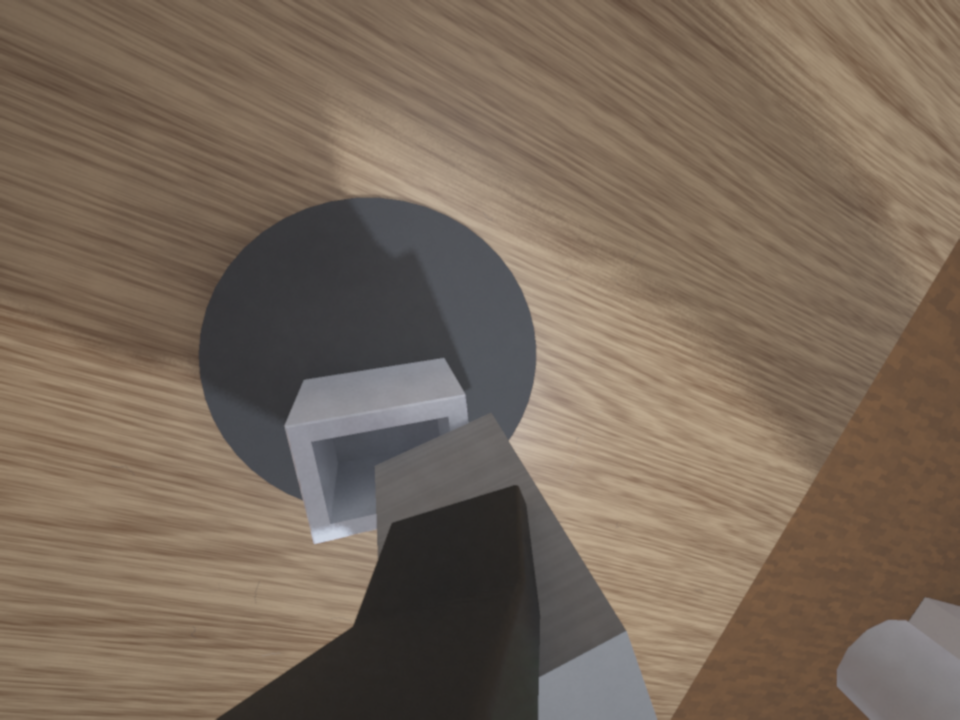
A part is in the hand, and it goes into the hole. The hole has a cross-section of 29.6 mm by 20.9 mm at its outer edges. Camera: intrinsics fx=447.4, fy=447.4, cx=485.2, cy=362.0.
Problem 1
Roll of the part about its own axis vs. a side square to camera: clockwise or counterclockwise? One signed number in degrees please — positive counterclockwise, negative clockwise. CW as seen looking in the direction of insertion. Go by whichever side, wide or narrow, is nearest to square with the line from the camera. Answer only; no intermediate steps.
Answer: 7

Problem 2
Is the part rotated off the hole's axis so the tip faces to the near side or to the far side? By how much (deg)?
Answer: Near side, 2°

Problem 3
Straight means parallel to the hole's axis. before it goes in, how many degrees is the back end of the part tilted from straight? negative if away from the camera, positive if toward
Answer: -2°

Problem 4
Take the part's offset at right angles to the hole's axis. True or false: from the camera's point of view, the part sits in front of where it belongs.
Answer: False

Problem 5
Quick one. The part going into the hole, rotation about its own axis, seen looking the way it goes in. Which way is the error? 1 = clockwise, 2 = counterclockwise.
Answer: 2

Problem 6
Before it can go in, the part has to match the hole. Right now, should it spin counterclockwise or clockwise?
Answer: clockwise

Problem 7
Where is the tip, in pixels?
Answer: [449, 472]

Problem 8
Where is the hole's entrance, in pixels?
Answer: [389, 470]

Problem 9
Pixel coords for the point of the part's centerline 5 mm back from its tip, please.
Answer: [453, 484]

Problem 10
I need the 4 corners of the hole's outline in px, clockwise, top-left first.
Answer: [311, 441], [448, 416], [458, 495], [330, 524]

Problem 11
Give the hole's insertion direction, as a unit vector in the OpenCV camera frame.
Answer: [-0.24, -0.28, 0.93]

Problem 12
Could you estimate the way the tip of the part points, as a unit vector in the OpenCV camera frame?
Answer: [-0.24, -0.31, 0.92]

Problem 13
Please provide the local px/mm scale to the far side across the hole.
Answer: 3.9

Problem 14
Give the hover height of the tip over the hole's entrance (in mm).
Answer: 2 mm

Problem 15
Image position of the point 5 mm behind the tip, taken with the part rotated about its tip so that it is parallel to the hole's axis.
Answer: [453, 483]

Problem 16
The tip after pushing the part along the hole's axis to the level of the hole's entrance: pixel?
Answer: [448, 468]
